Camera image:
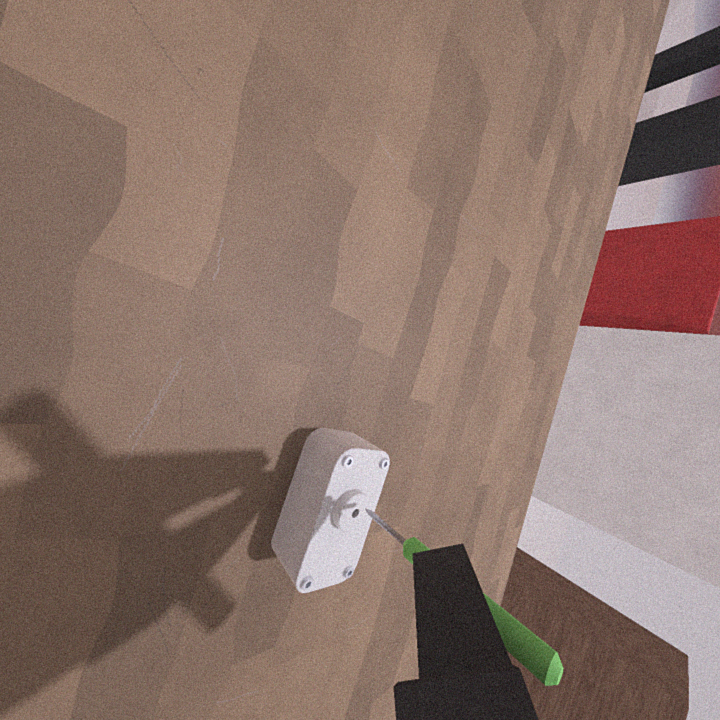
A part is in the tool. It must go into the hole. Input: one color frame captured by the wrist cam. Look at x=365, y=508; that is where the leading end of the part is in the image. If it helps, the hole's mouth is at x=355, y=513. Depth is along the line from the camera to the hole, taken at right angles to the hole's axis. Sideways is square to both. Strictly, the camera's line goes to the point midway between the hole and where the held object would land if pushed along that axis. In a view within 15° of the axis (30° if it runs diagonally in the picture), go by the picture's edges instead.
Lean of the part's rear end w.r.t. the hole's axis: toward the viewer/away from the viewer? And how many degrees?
1° toward

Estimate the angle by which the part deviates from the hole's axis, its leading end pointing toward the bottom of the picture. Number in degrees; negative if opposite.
0

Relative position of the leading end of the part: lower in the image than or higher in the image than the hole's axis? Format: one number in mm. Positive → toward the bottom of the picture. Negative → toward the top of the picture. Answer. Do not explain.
-4.0
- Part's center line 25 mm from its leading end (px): x=409, y=546
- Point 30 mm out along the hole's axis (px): x=407, y=561
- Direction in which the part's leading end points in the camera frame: [-0.62, -0.16, 0.77]
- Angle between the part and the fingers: 40°
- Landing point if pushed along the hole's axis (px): x=359, y=503
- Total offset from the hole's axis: 4.3 mm
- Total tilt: 1°
